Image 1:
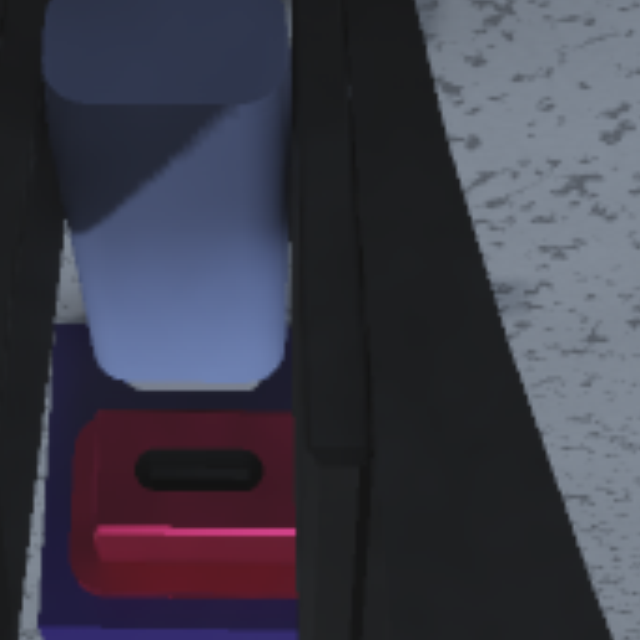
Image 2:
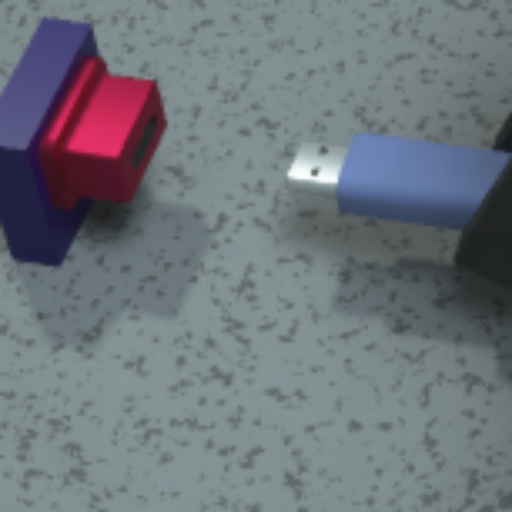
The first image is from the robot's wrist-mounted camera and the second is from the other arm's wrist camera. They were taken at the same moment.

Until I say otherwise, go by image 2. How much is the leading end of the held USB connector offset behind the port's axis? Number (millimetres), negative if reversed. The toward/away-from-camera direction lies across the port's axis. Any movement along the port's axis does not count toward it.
0.0

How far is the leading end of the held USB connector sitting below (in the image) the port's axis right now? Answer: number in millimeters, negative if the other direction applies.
0.0

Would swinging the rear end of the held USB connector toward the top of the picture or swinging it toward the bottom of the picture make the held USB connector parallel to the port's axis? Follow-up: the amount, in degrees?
0°

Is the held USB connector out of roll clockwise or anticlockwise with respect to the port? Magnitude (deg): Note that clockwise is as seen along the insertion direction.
0°
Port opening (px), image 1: (199, 469)
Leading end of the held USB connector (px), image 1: (193, 371)
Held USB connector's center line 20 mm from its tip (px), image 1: (182, 240)
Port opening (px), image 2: (144, 142)
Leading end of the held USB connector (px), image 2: (295, 164)
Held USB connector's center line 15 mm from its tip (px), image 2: (409, 180)
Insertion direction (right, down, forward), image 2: [-0.98, -0.14, 0.16]
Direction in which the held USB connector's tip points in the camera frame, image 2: [-0.98, -0.14, 0.16]
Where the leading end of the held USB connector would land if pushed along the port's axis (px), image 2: (144, 142)
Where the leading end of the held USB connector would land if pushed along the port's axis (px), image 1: (199, 469)
